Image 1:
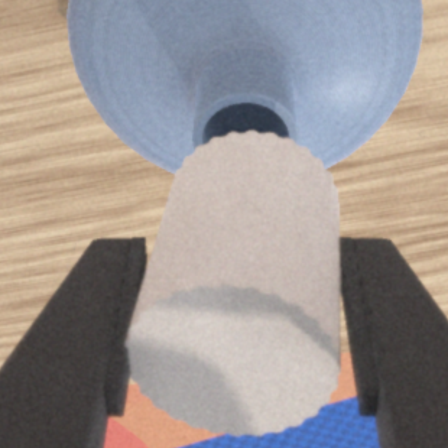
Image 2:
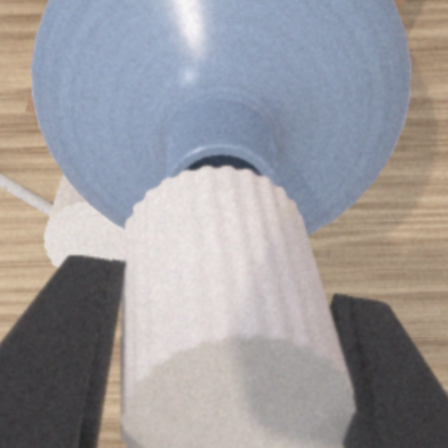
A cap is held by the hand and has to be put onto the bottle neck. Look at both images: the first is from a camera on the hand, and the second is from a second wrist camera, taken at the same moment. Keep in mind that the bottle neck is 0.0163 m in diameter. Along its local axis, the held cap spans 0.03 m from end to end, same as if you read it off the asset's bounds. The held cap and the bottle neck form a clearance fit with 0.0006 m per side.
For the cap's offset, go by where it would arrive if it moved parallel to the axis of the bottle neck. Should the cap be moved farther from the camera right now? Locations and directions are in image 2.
Yes
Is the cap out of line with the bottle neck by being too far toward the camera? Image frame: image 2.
Yes
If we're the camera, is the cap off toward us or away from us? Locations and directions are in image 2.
toward us
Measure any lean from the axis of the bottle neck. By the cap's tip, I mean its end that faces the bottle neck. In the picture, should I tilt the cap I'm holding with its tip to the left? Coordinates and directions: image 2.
No
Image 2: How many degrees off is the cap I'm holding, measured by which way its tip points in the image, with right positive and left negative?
-5.1°
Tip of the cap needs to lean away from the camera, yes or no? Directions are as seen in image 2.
Yes
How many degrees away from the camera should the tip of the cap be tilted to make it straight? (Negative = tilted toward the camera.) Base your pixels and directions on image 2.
2.3°
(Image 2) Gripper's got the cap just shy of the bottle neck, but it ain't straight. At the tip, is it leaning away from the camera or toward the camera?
Toward
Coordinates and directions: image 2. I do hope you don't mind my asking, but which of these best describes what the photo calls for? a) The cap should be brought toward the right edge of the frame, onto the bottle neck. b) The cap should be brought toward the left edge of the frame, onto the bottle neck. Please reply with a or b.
a
